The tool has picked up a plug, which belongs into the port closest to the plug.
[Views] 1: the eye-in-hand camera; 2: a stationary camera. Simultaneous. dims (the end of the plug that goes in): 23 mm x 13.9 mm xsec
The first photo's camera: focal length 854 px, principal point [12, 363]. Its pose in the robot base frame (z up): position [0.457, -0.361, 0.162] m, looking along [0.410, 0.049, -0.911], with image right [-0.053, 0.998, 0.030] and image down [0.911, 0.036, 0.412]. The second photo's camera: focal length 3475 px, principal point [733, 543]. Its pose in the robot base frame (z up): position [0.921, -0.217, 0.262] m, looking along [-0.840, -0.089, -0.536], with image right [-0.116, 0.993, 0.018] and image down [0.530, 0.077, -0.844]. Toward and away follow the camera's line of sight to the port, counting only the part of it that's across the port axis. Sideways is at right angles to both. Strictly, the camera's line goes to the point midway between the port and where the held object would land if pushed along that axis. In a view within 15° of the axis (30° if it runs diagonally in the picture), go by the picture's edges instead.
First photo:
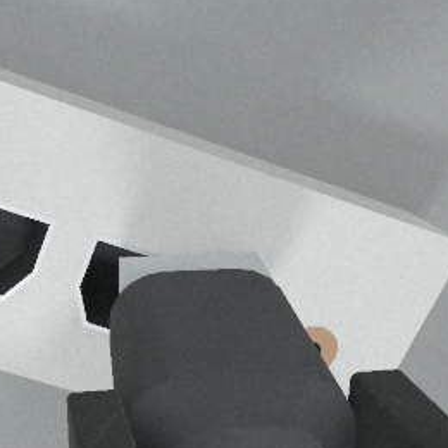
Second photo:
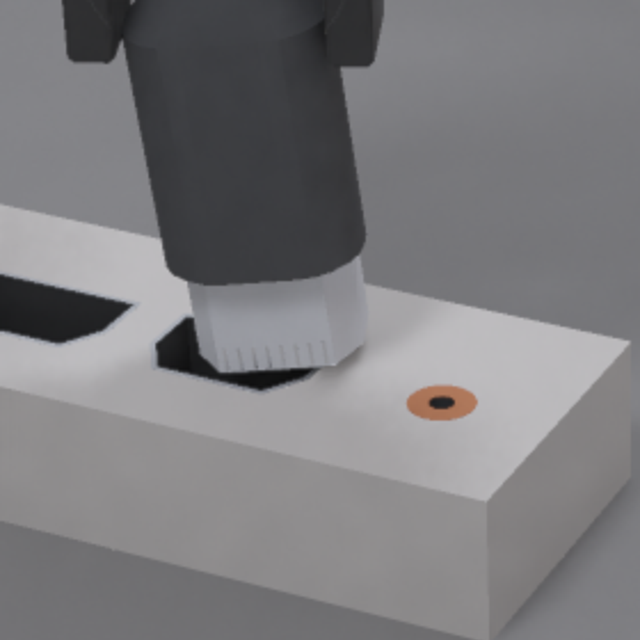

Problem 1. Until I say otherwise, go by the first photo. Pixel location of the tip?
[186, 292]
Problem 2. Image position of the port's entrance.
[145, 299]
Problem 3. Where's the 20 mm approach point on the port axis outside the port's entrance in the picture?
[168, 343]
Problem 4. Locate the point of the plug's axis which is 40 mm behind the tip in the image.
[222, 404]
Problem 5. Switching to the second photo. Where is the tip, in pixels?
[283, 344]
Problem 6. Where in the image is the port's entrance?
[234, 355]
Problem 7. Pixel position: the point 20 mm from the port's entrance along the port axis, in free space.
[226, 228]
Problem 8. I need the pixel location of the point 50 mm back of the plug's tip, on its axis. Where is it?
[226, 19]
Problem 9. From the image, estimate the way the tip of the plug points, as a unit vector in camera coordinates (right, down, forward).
[0.08, 0.83, 0.55]
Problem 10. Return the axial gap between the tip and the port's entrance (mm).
1.3 mm
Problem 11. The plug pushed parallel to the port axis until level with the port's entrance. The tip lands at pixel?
[283, 352]
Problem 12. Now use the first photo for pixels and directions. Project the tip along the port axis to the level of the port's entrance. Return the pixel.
[184, 290]
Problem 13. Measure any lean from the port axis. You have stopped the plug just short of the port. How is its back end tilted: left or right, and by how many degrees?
Left, 5.5°
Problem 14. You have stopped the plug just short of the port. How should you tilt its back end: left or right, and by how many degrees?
Right, 5.5°
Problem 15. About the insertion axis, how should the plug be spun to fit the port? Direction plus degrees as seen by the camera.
CW 22.4°
